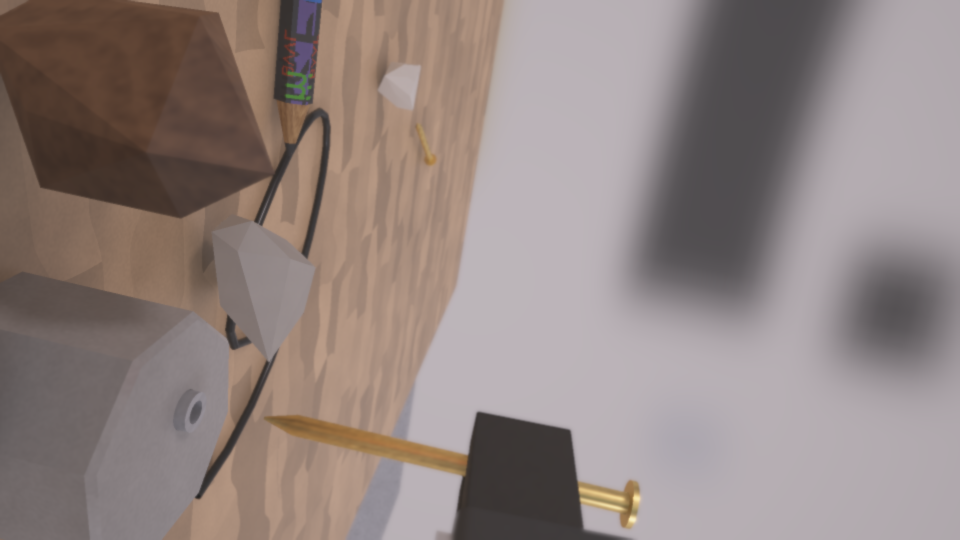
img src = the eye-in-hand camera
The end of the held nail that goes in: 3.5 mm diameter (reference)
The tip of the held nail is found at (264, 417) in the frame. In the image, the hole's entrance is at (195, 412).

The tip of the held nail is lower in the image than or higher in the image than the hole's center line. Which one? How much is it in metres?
higher, 0.002 m
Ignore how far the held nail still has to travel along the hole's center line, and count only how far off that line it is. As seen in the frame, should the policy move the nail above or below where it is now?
Below
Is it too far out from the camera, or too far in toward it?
Too far out from the camera, 2 mm.
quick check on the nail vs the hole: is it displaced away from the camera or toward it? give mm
away from the camera, 2 mm
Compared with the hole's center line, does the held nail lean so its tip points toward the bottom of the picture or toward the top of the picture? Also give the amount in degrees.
down, 0.4 deg
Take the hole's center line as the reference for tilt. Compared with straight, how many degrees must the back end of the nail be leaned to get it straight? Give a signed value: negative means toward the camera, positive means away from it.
-3.5°
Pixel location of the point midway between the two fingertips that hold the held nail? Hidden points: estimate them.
(513, 462)
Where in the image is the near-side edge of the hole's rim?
(191, 411)
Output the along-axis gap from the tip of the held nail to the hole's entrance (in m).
0.011 m
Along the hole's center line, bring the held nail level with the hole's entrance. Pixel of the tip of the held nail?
(203, 403)
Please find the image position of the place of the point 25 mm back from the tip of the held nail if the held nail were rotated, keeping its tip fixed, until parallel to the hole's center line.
(410, 453)
